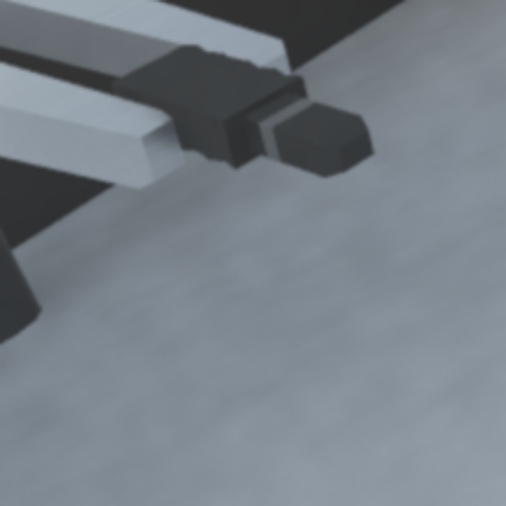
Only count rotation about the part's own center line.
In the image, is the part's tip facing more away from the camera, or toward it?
toward
